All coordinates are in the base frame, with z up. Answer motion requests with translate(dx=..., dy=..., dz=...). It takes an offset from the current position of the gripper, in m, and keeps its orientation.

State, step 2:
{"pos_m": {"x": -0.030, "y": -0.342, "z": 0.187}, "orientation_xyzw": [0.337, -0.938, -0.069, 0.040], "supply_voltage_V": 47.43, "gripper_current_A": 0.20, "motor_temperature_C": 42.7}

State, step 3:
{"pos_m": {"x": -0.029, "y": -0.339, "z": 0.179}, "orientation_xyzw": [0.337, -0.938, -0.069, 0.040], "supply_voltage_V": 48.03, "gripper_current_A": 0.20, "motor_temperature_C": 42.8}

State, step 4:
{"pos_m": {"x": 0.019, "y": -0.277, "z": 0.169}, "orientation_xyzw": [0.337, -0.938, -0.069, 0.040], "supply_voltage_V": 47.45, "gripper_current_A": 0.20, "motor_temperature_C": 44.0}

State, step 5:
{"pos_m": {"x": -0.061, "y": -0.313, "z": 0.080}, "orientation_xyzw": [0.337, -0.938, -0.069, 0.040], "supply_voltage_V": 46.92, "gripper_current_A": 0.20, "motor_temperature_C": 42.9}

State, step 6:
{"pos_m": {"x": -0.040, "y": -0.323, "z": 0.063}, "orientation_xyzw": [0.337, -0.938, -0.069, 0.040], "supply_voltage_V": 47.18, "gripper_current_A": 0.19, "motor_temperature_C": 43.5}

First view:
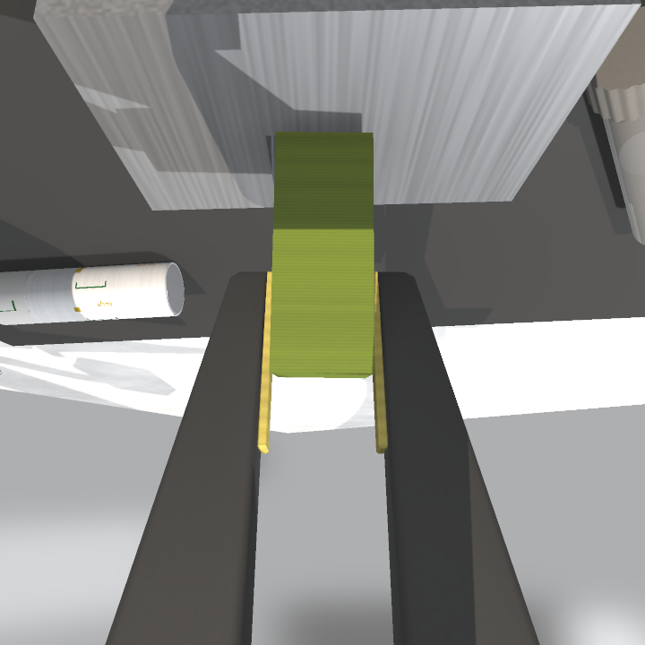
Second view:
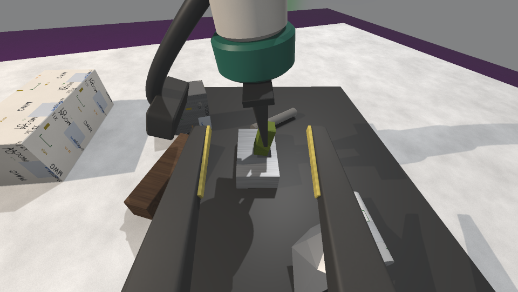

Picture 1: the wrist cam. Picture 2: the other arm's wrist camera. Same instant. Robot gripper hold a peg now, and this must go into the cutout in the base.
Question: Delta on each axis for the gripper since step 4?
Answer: {"x": -0.059, "y": -0.046, "z": -0.106}
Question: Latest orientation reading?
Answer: [0.337, -0.938, -0.069, 0.040]
